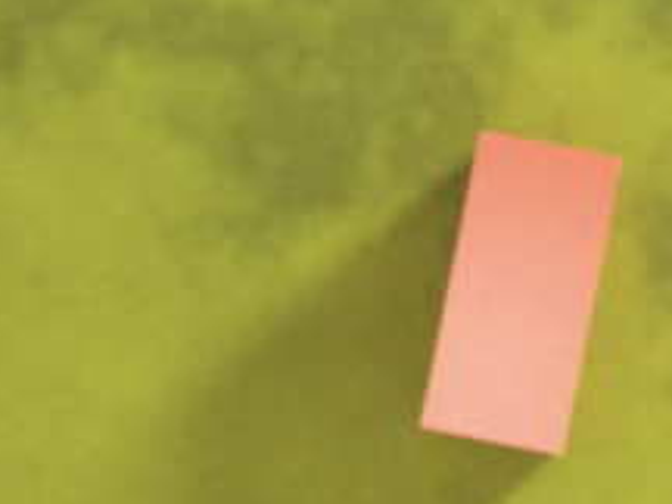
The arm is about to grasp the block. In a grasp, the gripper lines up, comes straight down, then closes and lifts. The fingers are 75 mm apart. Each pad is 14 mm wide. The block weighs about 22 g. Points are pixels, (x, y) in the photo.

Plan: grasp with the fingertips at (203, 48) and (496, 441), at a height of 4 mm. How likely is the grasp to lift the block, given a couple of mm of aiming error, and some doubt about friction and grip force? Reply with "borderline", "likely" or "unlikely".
unlikely
